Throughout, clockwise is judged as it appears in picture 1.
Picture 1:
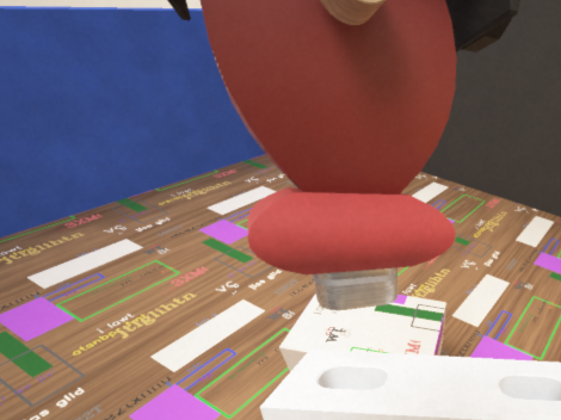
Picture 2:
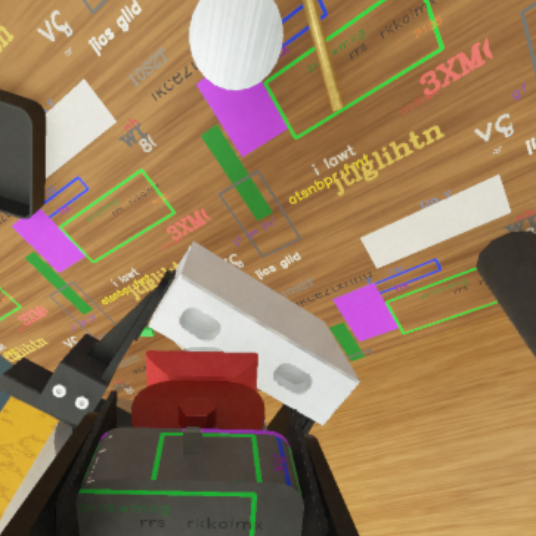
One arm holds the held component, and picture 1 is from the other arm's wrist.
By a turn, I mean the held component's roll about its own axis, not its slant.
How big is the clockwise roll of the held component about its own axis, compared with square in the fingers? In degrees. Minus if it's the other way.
-4
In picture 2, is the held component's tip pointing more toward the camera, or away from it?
Away
